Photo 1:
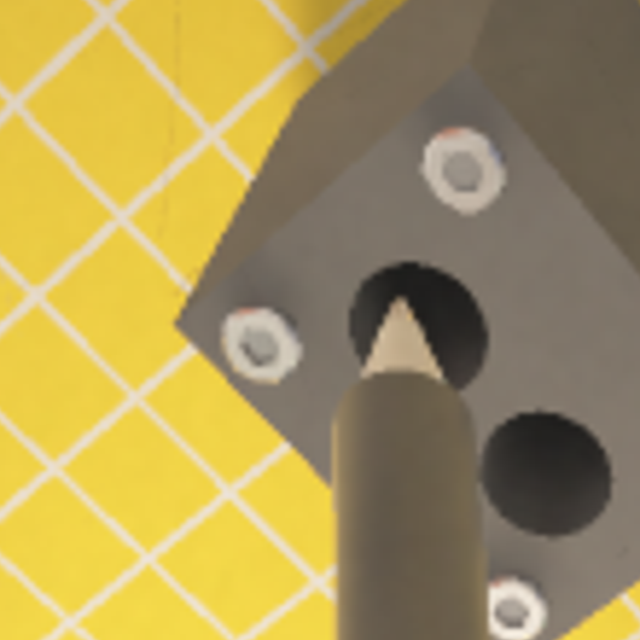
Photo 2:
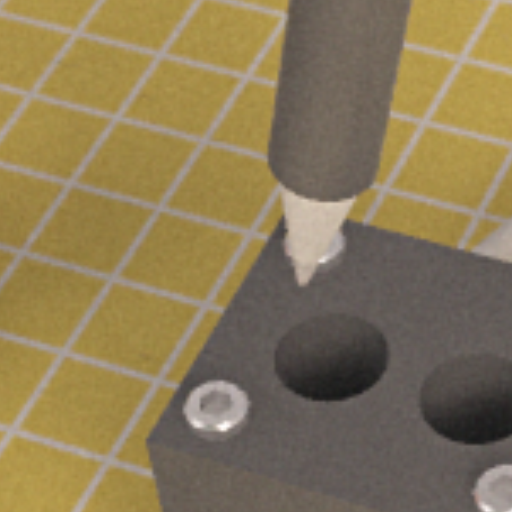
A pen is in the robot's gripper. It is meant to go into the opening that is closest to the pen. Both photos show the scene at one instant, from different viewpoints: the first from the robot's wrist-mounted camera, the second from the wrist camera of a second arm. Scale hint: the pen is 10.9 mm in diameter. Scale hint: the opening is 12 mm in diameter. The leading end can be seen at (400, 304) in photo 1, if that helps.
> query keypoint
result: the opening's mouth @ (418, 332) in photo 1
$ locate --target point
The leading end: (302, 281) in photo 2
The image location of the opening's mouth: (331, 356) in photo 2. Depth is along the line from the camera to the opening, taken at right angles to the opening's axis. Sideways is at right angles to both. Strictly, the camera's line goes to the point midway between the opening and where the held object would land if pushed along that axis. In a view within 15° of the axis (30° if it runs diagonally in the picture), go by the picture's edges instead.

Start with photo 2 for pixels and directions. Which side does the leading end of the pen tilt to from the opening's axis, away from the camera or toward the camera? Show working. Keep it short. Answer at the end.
If it were straight, the pen would be seen about 42° from end-on
It's seen about 39° from end-on
Its tail end leans 42 - 39 = 3° toward the camera, so its leading end points away from the camera
So: Away
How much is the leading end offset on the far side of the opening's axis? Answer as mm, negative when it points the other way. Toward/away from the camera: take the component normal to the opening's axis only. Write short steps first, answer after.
Photo 2: leading end at (302, 281), opening at (331, 356)
Photo 1: leading end at (400, 304), opening at (418, 332)
Let g be the gap along the axis, d the offset away from photo 2's camera, and s the offset to the right in photo 2
s ≈ -1.9 mm
In photo 2 it looks 8.1 mm out along the axis: 0.65 g + 0.76 d = 8.1
In photo 1 it looks -1.4 mm out along the axis: 0.42 g - 0.91 d - 0.05 s = -1.4
Solving: g = 6.8 mm, d = 4.8 mm
So: 4.8
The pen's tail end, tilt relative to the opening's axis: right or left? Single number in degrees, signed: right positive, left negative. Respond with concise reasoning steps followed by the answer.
Leading end at (302, 281)
30 mm back along its center line: (336, 79)
If it were straight, that would be at (272, 67)
The difference has a component of 61.8 px right
At about 10.79 px/mm, that's 61.8 / 10.79 = 5.7 mm
Its tail end leans asin(5.7 / 30) = 11° that way, so its leading end points left
So: 11
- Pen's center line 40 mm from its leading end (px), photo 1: (411, 601)
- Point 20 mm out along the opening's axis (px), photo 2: (314, 225)
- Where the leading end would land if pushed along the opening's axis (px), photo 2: (308, 324)
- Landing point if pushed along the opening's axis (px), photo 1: (412, 272)
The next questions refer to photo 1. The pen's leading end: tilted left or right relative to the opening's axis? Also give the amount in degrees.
Left, 11°
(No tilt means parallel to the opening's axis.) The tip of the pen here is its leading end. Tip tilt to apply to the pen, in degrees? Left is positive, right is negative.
-11°
